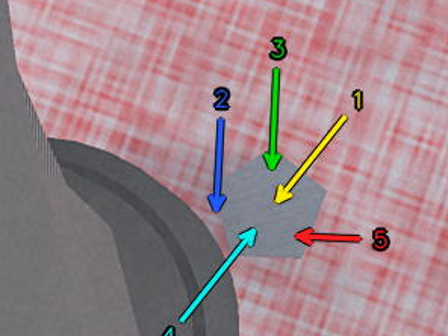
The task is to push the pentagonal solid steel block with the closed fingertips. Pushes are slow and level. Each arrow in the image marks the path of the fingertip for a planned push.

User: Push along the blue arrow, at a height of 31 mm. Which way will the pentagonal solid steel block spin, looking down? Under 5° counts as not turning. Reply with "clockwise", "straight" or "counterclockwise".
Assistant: counterclockwise
